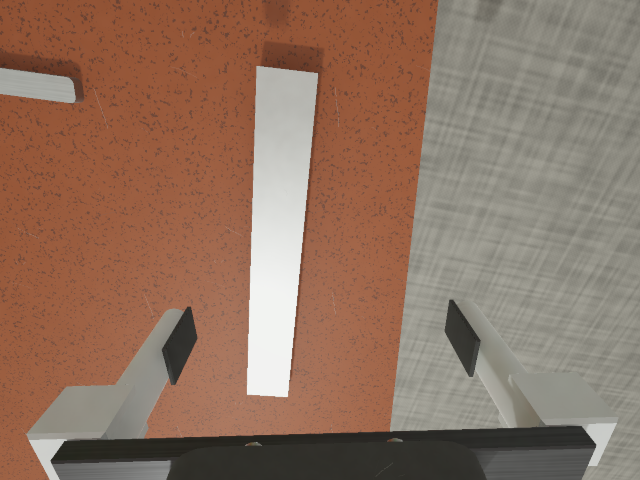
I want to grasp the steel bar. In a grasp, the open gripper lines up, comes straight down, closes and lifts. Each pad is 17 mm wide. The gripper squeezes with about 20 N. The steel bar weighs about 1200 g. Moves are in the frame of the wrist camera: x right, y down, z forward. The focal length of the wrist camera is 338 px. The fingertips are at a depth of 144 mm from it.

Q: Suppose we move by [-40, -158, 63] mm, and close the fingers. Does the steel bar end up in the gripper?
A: No.

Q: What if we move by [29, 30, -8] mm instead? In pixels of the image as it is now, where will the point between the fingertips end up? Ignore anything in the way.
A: [394, 398]

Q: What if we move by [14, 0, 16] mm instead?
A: [349, 310]

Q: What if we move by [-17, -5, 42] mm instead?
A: [289, 292]

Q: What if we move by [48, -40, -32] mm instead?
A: [466, 219]

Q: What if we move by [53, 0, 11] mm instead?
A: [436, 313]

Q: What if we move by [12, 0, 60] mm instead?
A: [340, 295]

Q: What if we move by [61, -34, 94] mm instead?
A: [407, 238]
